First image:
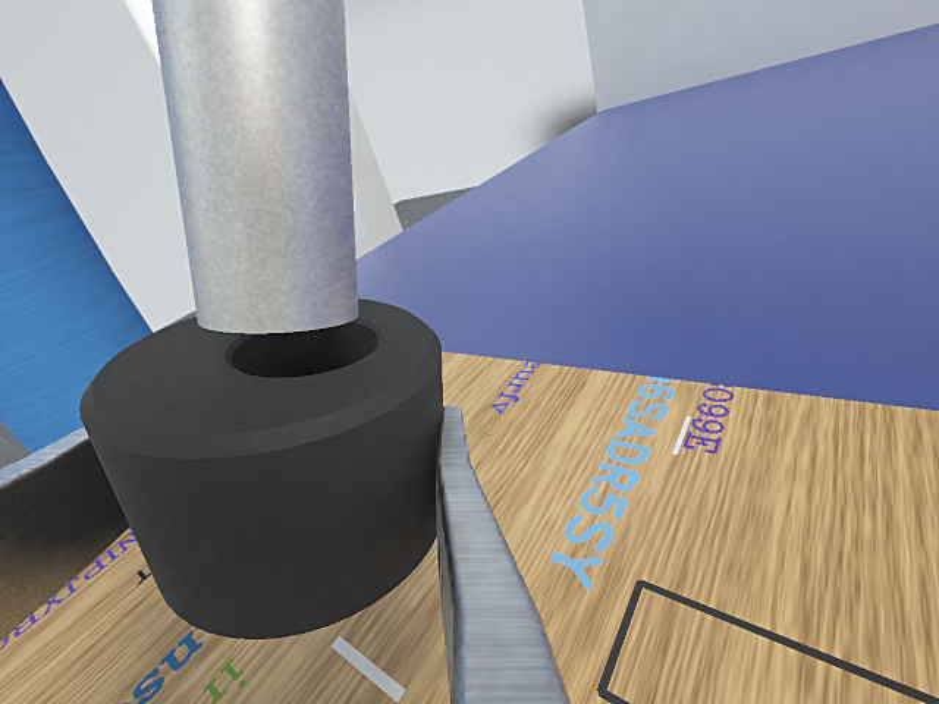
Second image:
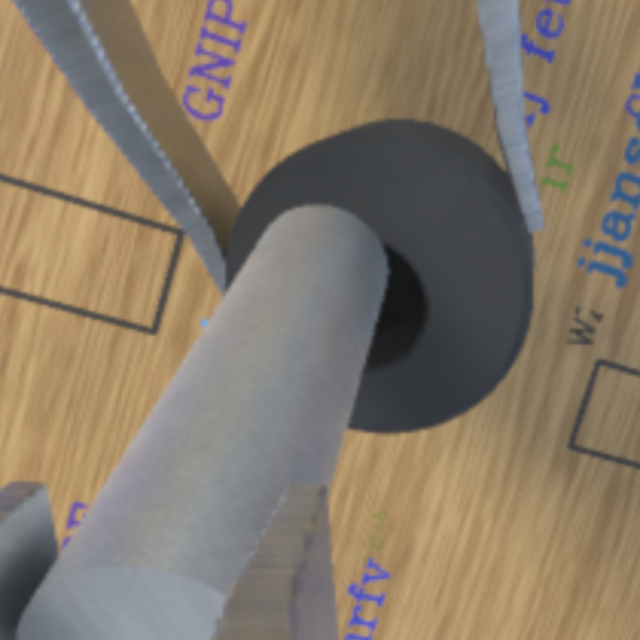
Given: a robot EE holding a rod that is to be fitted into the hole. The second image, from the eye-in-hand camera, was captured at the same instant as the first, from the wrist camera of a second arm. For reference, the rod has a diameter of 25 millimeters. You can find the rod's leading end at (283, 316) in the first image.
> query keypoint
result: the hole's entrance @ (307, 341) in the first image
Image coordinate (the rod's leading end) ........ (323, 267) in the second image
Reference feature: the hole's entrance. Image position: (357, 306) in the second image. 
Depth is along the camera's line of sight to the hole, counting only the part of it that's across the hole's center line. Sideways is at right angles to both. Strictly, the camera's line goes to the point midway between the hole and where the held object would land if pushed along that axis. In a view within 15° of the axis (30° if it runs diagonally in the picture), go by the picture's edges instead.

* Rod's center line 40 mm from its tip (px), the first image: (258, 46)
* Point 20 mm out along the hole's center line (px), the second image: (338, 334)
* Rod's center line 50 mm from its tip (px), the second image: (265, 399)
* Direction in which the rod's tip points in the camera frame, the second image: [-0.01, -0.51, 0.86]
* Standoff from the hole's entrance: 9.7 mm
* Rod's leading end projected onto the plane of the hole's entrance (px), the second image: (333, 257)
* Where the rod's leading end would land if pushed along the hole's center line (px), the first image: (293, 367)
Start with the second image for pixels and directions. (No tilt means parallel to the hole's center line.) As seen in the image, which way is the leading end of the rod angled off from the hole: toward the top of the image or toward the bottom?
top
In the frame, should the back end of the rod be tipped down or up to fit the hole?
up
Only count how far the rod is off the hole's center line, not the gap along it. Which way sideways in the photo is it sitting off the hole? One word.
left
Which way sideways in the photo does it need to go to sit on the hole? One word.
right
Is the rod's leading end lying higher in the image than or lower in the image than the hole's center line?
Higher
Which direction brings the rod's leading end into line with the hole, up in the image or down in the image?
Down
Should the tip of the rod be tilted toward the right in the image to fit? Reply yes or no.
yes
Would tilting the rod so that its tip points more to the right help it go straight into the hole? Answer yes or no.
yes
